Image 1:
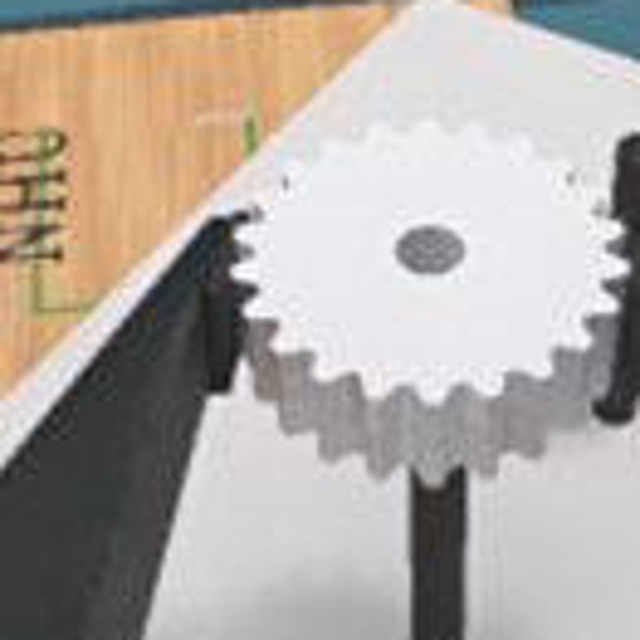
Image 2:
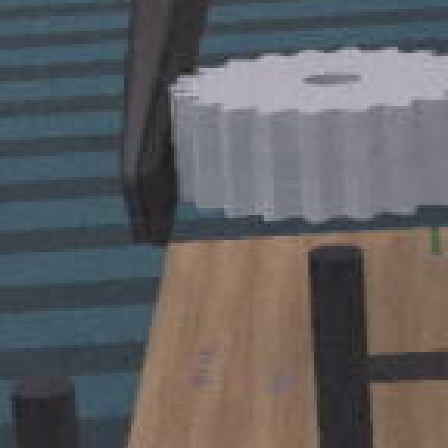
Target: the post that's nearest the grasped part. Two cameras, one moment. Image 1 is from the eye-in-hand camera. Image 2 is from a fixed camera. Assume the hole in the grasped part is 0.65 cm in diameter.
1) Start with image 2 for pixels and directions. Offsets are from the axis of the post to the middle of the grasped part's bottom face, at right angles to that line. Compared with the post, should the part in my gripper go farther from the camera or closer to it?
It should go farther from the camera.
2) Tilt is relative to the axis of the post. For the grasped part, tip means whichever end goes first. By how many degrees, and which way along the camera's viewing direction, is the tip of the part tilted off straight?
3° toward the camera
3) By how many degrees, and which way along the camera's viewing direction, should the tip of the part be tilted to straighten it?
3° away from the camera
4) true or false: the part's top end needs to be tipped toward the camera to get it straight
true
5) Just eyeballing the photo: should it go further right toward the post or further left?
It should go further left.
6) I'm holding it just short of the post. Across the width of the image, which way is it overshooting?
To the right.
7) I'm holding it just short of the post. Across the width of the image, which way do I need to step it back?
To the left.
